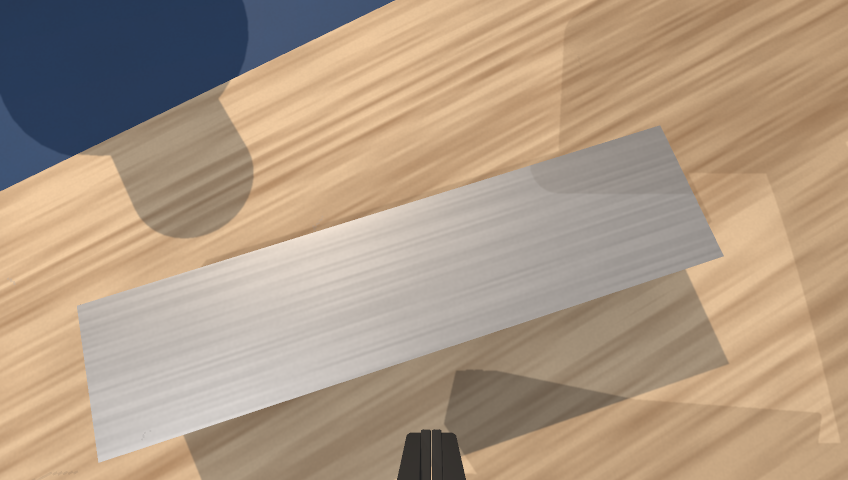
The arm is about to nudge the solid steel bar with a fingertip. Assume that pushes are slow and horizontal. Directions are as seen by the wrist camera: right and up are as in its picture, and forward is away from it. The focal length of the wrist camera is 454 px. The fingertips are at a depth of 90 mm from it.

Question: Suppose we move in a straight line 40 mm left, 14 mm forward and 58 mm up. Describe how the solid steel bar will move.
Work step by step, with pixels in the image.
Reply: The push goes from (431, 449) to (255, 170).
In the image, it goes mostly up.
The center of mass is at (405, 290).
The push's line passes left of the center of mass.
Pushing up, left of the center of mass, turns it clockwise.
Answer: It slides, and turns clockwise by about 40° (seen from above).

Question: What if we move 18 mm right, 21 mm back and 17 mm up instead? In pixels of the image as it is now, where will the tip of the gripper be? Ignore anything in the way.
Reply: (552, 399)

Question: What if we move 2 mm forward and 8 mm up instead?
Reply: (431, 402)

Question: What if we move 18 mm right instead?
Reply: (523, 449)
